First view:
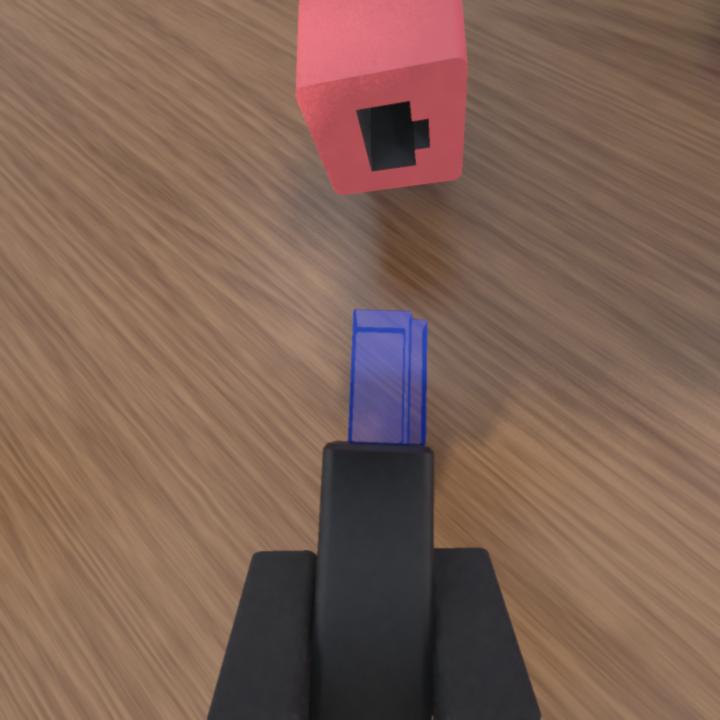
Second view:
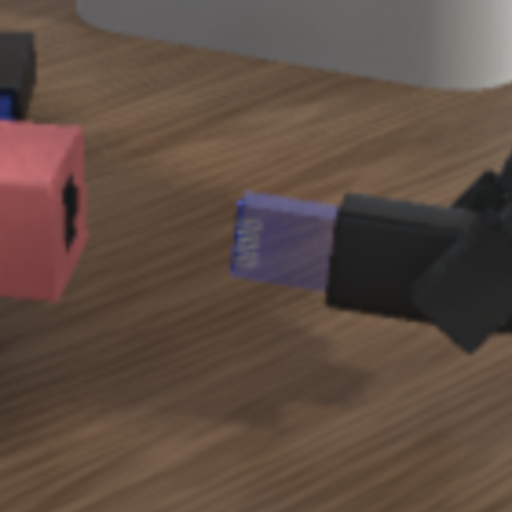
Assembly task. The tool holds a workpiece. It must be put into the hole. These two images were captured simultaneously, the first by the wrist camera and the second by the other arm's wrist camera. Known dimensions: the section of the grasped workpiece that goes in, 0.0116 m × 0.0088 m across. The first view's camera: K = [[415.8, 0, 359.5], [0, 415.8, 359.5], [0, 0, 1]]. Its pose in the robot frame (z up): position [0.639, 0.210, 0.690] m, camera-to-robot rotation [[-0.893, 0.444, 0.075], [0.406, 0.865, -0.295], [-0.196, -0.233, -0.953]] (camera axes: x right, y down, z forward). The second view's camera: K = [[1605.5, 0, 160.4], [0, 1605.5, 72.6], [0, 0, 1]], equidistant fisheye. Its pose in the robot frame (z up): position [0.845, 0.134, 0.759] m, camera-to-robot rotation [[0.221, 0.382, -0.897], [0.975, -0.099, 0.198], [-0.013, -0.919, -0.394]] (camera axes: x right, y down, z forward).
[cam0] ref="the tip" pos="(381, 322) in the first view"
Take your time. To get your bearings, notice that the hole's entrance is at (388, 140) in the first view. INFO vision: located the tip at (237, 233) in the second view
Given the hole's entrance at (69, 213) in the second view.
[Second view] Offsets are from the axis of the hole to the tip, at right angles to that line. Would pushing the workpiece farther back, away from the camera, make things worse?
No

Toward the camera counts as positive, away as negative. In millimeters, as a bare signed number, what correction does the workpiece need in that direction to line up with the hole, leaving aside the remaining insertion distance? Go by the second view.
-1.3

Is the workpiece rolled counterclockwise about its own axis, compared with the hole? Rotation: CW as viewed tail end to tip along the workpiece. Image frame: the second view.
No

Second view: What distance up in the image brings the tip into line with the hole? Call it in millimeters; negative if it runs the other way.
1.0

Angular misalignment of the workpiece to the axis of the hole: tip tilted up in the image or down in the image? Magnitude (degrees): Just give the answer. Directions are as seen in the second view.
Up, 4.5°

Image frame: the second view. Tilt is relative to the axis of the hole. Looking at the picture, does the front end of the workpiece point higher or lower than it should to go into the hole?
higher

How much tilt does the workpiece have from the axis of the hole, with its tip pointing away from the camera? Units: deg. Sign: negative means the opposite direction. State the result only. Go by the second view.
1.4
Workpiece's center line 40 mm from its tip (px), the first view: (370, 675)
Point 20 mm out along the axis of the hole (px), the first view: (392, 271)
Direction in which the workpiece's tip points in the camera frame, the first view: [0.04, -0.98, 0.17]
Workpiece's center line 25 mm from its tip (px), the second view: (400, 259)
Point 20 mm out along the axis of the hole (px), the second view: (195, 223)
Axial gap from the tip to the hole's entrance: 26.8 mm
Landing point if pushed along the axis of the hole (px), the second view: (66, 219)
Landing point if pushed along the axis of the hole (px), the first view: (377, 143)

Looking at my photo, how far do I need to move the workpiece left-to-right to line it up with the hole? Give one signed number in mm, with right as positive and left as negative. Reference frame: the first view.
+1.6 mm

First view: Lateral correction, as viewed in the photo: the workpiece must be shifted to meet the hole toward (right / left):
Right
